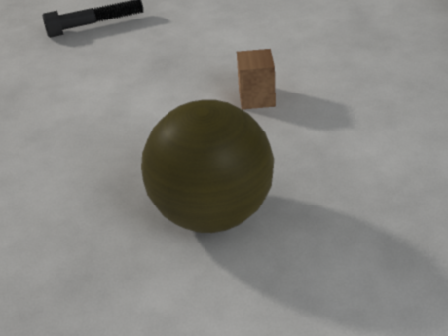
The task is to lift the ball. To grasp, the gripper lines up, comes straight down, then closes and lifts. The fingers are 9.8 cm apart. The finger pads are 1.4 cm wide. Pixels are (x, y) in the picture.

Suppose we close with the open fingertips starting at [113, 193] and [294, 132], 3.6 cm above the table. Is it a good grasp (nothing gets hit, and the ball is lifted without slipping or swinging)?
Yes.
